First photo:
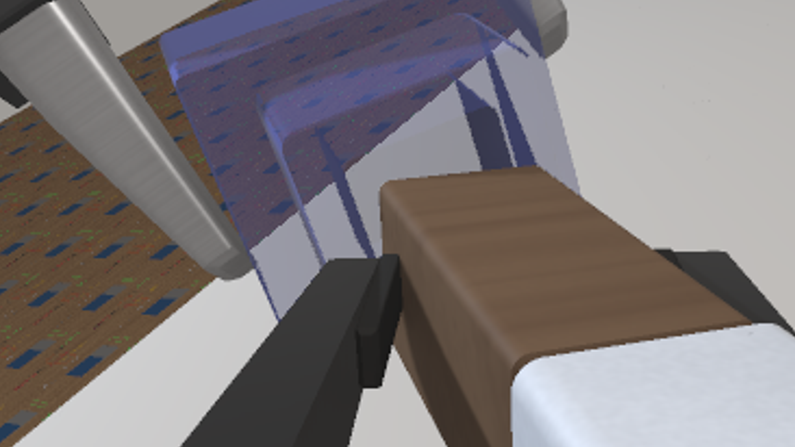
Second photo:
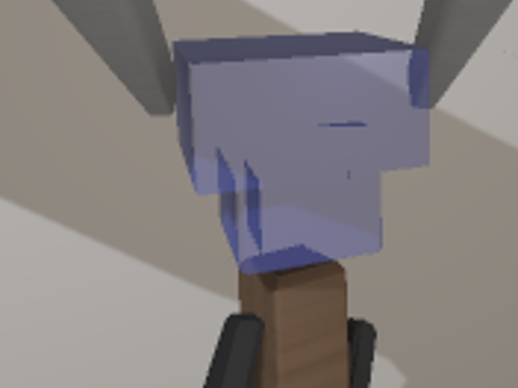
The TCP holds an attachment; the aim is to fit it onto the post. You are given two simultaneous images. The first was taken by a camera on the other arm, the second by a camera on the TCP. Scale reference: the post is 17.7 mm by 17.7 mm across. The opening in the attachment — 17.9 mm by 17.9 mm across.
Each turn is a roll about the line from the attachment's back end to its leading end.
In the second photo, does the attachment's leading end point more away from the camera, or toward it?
Away
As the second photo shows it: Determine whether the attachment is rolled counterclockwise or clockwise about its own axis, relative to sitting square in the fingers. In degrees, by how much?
14.8° counterclockwise
